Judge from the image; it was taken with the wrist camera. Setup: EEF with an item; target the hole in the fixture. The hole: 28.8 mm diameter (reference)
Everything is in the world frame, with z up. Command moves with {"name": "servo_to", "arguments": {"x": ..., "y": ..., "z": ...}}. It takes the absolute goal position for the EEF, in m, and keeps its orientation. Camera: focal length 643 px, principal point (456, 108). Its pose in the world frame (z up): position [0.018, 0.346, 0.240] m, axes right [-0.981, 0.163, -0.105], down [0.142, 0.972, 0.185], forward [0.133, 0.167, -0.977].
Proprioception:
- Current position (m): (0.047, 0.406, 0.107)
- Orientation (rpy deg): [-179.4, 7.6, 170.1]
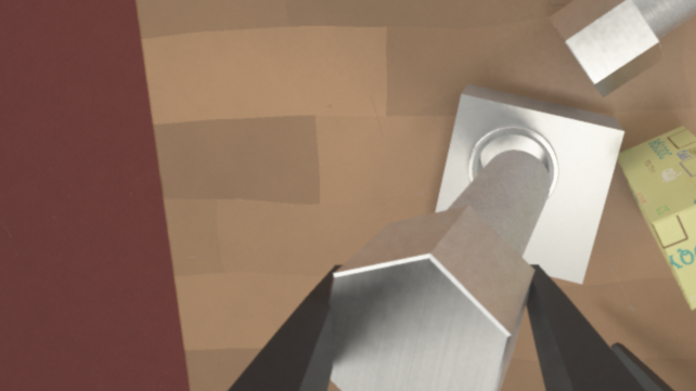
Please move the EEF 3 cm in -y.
{"name": "servo_to", "arguments": {"x": 0.047, "y": 0.376, "z": 0.107}}
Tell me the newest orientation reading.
[-179.4, 7.6, 170.1]
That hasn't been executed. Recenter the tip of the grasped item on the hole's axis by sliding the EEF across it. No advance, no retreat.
{"name": "servo_to", "arguments": {"x": 0.049, "y": 0.411, "z": 0.107}}
